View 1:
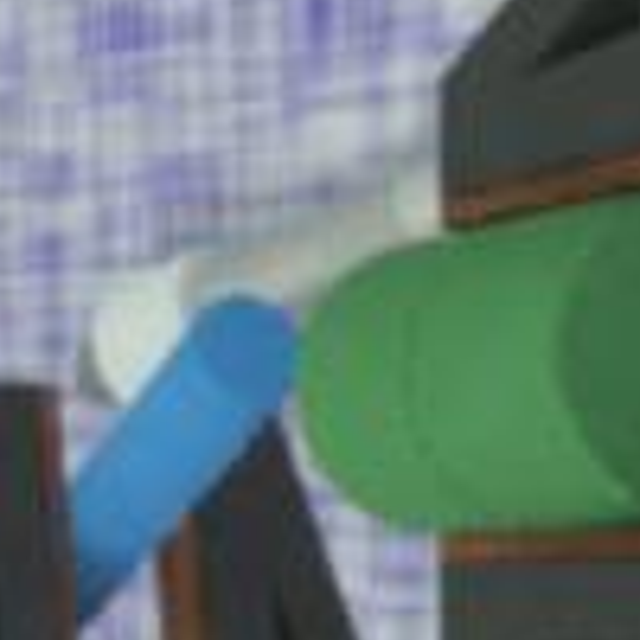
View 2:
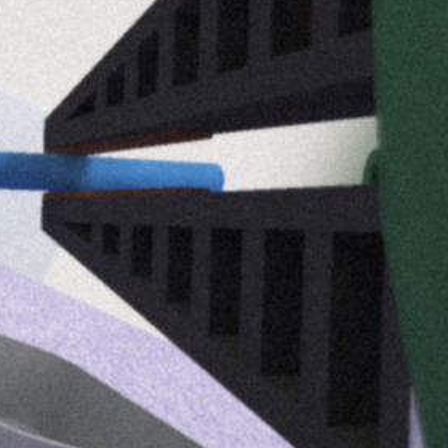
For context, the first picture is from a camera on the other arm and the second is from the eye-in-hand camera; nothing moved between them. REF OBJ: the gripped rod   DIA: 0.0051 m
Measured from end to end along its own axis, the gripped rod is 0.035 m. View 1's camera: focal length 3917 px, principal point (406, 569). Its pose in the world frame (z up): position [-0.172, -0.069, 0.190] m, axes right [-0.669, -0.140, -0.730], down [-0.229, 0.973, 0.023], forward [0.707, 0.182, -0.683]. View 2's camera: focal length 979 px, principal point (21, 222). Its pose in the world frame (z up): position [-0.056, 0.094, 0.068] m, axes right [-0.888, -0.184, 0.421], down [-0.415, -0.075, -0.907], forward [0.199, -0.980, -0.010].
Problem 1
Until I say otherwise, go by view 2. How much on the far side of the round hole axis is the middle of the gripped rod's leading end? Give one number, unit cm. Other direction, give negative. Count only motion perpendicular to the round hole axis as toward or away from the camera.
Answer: 0.26

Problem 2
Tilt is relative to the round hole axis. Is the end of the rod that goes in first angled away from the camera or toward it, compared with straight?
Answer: away

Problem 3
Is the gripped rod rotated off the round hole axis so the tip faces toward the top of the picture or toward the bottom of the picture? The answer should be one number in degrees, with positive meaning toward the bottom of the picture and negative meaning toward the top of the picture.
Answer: 0

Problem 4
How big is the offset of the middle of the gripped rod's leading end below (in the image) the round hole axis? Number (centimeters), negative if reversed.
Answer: 0.02
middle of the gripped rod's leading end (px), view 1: (248, 348)
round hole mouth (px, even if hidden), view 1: (433, 387)
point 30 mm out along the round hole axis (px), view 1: (188, 417)
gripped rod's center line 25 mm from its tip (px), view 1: (95, 537)
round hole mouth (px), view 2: (375, 185)
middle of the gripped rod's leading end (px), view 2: (216, 180)
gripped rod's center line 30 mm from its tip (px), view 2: (17, 171)
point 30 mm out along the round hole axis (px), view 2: (163, 177)
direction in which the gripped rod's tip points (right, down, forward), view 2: [0.94, 0.03, 0.34]
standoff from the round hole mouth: 2.19 cm
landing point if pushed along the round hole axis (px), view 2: (368, 186)
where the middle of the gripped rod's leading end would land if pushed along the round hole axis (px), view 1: (435, 316)
